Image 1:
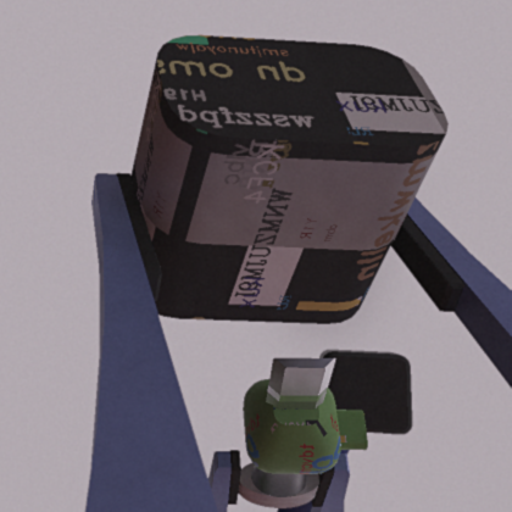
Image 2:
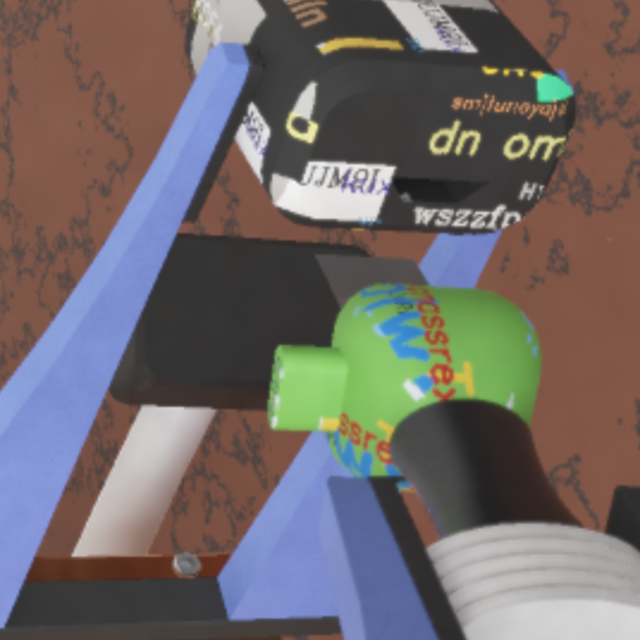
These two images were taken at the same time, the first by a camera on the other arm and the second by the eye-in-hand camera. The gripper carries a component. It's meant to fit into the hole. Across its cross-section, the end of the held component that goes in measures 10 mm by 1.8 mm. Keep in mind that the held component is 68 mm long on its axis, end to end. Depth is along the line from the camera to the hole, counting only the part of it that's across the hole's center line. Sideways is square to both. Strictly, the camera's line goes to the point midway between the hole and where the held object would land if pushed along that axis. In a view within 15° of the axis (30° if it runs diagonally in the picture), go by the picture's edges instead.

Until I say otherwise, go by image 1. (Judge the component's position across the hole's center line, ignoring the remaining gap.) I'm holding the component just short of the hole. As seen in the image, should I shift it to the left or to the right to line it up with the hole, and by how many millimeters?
To the left, 14 mm
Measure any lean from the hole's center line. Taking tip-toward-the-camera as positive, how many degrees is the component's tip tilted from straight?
17 degrees
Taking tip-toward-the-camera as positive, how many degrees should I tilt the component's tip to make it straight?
-17 degrees
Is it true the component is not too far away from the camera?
No
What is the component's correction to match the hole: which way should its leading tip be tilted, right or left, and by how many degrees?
Right, 6 degrees
